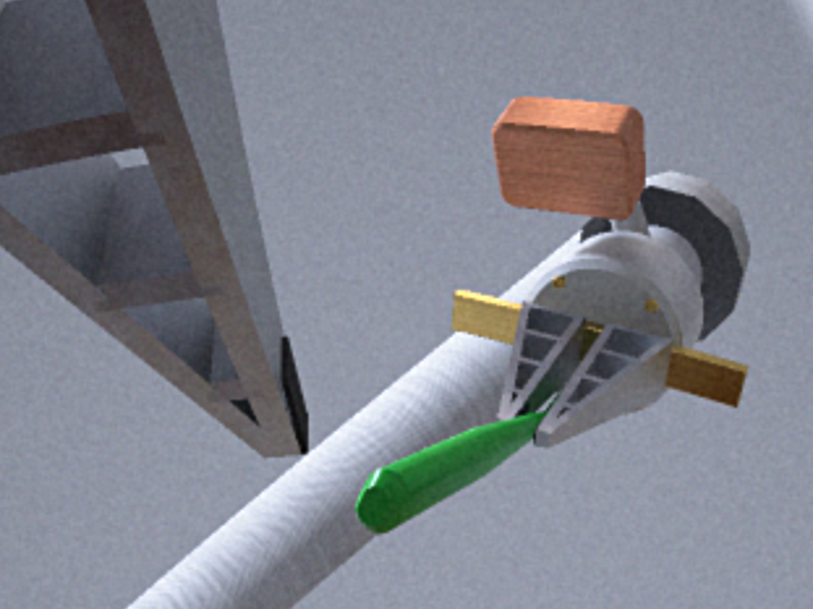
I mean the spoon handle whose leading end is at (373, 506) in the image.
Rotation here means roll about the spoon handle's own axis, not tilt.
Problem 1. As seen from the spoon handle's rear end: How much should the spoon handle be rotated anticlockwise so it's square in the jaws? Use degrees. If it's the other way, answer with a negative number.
-16.8

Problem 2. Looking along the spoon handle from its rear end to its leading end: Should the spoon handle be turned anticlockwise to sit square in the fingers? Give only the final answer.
No
